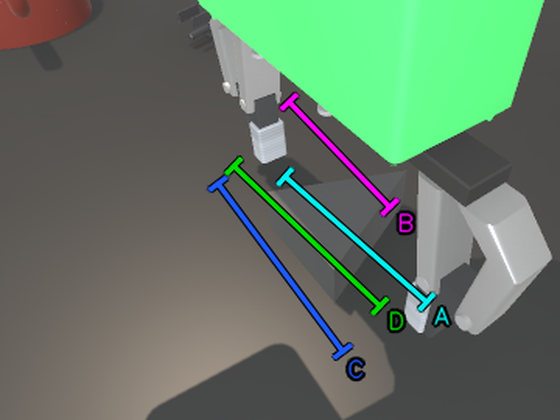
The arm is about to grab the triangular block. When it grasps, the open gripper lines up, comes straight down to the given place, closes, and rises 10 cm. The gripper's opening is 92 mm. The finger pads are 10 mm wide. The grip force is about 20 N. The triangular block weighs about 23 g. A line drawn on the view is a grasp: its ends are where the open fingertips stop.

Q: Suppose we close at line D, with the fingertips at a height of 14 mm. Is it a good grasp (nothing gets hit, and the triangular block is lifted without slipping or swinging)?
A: Yes
